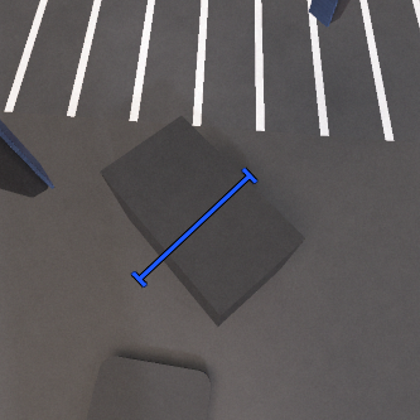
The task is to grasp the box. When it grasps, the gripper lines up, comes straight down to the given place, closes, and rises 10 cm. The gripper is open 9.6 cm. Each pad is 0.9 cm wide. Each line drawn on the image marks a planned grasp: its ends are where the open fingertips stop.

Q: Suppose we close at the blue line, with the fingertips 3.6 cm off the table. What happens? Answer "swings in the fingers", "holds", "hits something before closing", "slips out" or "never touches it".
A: holds
